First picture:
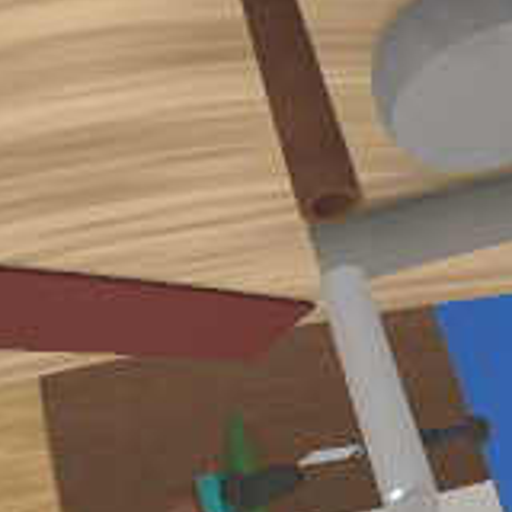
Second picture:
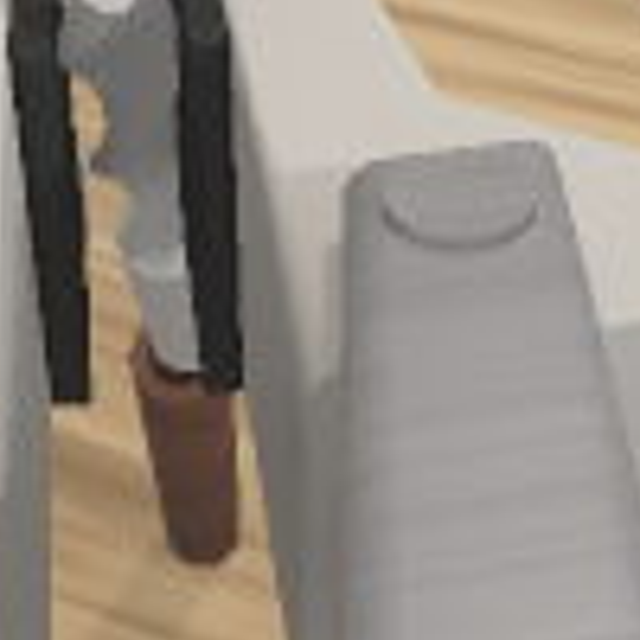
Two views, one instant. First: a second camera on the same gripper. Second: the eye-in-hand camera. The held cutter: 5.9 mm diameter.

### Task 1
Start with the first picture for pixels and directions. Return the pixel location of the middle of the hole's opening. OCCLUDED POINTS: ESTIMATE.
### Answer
x=331, y=205

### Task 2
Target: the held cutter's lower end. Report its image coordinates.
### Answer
x=341, y=278

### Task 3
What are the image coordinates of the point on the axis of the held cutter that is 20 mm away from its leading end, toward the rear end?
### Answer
x=383, y=412

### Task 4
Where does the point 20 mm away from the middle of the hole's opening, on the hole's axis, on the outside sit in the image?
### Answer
x=371, y=330

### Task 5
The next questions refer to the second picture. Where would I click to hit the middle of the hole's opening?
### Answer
x=179, y=356

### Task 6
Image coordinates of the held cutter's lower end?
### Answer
x=189, y=338

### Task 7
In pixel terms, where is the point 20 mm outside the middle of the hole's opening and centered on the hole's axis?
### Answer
x=166, y=258

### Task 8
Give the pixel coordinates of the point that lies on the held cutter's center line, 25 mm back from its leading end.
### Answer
x=168, y=257

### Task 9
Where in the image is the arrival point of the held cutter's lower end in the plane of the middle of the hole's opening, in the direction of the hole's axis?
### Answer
x=196, y=399

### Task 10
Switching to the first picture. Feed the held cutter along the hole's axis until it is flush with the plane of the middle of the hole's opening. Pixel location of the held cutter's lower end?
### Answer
x=315, y=192

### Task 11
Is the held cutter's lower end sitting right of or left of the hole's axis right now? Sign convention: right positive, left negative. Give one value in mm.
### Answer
-2

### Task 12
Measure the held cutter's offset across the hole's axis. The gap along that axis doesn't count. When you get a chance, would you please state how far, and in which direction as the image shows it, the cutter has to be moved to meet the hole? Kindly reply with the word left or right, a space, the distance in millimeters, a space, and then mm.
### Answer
right 2 mm

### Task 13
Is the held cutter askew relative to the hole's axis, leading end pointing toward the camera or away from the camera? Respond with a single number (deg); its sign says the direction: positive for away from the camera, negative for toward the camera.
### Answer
11

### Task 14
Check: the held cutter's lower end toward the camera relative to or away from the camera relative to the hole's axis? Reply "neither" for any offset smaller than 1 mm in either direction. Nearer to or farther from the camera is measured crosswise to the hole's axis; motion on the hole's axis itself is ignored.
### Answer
Toward

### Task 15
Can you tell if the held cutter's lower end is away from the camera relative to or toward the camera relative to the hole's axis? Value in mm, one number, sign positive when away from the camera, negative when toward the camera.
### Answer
-4

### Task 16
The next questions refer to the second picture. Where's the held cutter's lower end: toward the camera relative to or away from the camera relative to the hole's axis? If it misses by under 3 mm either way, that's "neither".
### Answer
Toward

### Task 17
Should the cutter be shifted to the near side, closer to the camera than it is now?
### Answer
No
